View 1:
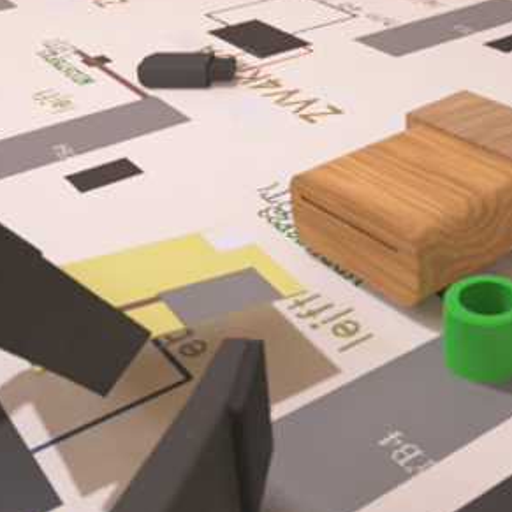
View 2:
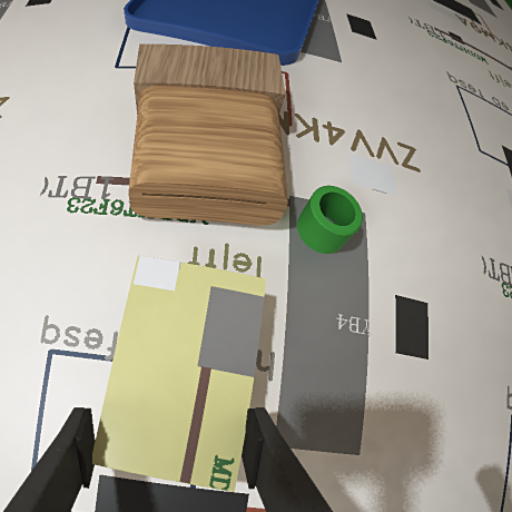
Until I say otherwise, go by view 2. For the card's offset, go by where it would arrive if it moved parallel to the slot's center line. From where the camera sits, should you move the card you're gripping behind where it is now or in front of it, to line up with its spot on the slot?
Behind
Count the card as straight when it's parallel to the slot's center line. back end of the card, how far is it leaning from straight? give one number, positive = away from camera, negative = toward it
-6°
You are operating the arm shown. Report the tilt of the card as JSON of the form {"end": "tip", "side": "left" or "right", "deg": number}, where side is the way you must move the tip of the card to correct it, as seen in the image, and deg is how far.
{"end": "tip", "side": "left", "deg": 7}
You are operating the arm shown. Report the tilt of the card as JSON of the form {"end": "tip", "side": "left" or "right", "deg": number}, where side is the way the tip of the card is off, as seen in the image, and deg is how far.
{"end": "tip", "side": "right", "deg": 7}
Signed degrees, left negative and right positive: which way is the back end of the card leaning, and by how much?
-7°
